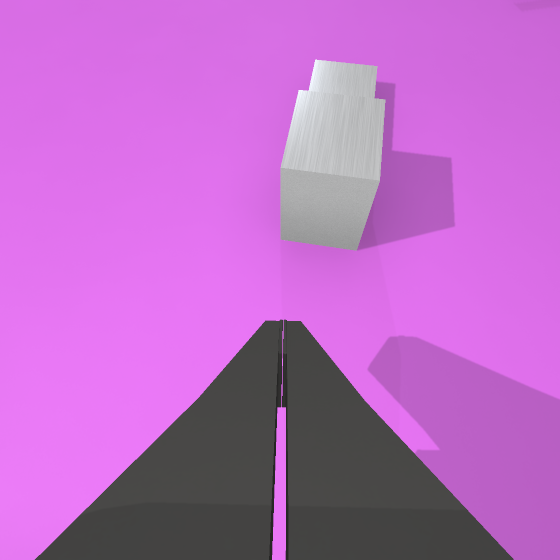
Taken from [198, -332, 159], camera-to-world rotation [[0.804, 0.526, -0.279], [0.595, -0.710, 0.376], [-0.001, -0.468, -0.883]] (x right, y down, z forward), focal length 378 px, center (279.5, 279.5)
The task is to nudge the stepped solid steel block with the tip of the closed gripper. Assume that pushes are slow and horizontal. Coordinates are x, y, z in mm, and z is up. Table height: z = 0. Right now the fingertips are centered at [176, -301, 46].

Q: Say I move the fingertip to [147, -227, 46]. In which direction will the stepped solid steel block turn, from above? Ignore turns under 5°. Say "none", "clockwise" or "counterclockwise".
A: none

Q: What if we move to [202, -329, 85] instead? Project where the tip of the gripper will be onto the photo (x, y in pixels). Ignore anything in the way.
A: [315, 479]

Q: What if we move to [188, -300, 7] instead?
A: [308, 389]

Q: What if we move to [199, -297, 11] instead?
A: [337, 398]

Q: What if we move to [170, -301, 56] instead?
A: [268, 321]

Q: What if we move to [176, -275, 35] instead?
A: [326, 295]

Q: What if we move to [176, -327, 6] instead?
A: [241, 429]

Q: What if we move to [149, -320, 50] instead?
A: [175, 334]
